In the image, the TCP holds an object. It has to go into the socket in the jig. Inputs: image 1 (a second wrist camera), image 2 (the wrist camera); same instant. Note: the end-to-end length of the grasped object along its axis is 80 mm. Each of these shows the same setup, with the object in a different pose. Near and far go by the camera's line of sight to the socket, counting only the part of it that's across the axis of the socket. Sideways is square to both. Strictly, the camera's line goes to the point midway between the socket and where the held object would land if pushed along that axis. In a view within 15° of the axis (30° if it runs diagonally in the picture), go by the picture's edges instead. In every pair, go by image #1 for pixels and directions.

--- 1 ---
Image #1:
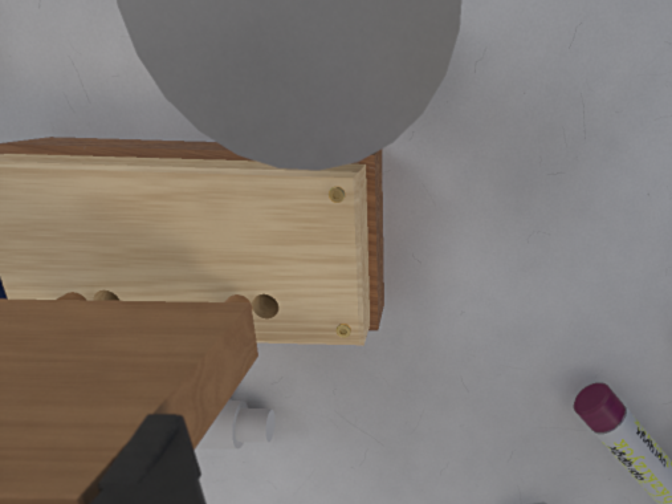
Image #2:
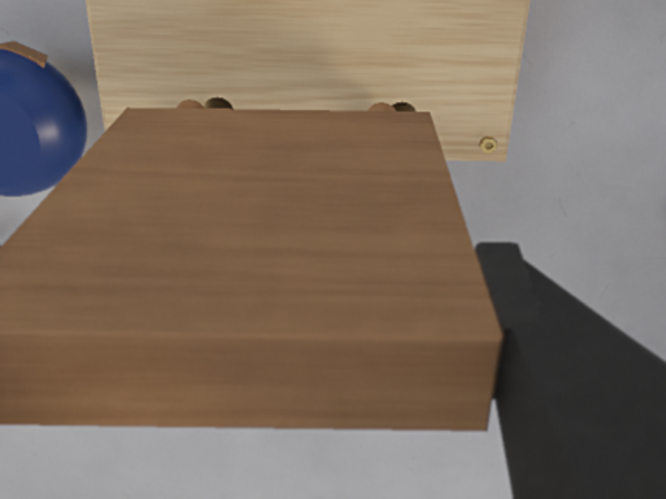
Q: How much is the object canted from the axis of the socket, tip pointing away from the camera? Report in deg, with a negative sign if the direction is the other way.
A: -1
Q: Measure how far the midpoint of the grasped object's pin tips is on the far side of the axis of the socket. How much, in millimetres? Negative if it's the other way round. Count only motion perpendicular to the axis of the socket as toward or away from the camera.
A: +3
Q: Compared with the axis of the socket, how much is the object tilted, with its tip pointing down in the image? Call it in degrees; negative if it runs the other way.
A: 0
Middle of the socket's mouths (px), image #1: (186,304)
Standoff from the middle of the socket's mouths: 5 mm

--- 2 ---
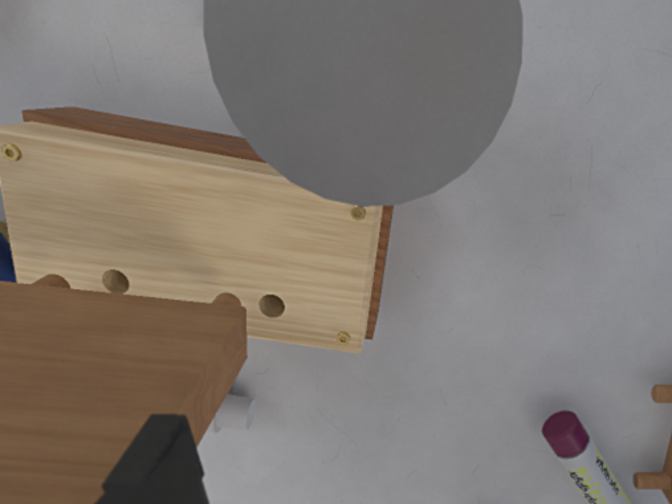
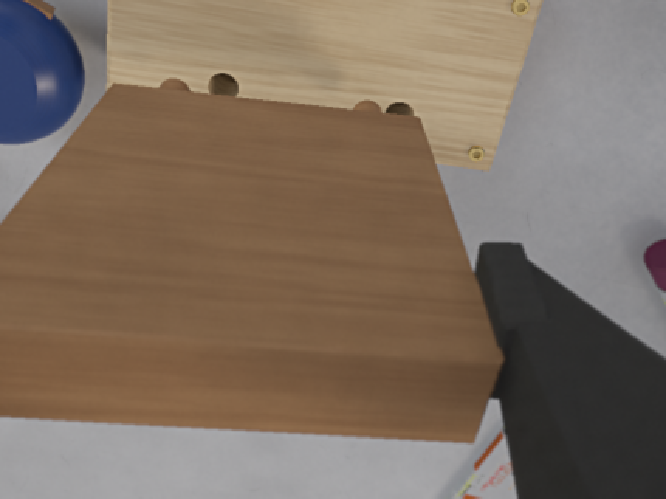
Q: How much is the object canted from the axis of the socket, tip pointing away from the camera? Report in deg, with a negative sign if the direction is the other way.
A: 0
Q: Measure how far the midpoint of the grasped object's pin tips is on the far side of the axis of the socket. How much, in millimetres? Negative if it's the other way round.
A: +5
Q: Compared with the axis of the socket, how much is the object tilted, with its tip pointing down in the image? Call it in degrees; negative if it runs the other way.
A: -2
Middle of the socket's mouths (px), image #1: (194,294)
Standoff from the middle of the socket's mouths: 10 mm

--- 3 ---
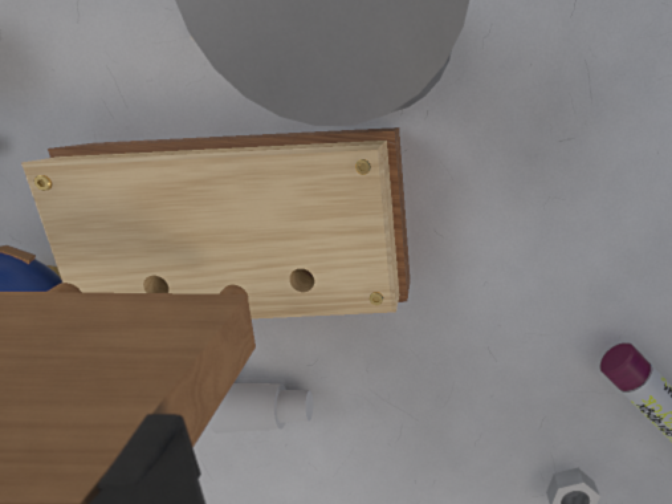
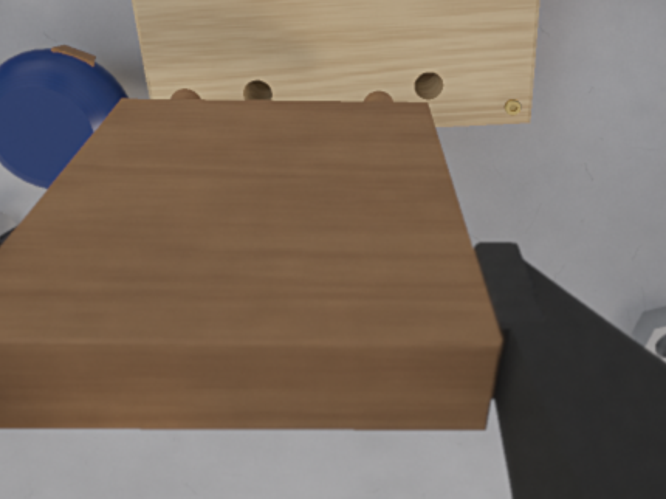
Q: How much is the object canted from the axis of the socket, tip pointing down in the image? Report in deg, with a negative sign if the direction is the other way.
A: -4
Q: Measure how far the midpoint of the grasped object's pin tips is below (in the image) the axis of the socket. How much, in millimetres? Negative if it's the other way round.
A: -2
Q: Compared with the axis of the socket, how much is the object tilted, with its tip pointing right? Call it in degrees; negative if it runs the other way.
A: 0
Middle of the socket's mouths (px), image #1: (229,283)
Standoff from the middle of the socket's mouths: 16 mm
